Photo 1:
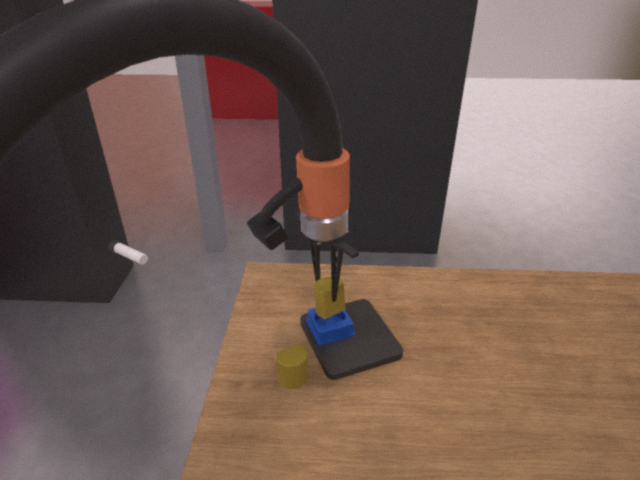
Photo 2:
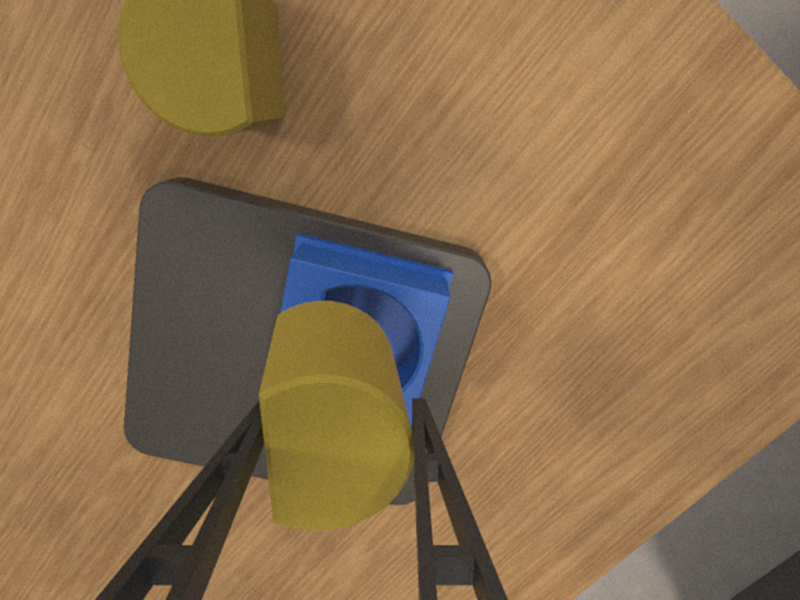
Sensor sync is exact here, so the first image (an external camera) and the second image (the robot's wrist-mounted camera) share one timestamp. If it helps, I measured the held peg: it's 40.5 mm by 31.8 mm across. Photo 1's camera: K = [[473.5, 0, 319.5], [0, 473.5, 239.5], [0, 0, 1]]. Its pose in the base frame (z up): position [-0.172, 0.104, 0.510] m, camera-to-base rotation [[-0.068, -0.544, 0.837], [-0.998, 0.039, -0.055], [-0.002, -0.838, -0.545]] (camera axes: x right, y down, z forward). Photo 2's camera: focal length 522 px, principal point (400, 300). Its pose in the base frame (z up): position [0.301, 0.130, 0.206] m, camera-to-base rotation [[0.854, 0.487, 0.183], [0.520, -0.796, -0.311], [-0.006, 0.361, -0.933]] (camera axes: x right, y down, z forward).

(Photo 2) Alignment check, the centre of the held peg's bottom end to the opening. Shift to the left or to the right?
Right
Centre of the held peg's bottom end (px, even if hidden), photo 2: (323, 364)
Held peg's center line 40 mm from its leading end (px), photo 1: (328, 286)
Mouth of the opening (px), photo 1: (330, 316)
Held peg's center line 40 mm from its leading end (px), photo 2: (321, 451)

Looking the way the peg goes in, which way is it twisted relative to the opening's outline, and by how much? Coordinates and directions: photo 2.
Counterclockwise, 14°

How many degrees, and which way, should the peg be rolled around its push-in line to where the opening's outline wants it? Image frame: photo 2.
14° clockwise.
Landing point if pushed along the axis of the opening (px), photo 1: (330, 320)

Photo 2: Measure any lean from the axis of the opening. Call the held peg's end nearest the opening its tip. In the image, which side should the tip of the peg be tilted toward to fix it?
Right

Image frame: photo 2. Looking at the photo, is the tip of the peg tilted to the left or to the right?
To the left.
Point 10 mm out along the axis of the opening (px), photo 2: (351, 364)
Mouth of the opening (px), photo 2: (354, 350)
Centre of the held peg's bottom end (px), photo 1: (330, 311)
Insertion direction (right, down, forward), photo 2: [0.01, -0.36, 0.93]
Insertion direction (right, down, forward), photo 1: [0.00, 0.84, 0.55]
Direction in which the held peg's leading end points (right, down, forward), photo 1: [0.08, 0.89, 0.45]

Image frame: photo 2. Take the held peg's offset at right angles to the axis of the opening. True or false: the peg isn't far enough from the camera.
True

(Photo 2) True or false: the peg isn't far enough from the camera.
True
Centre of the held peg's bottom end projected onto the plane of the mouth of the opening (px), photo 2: (331, 338)
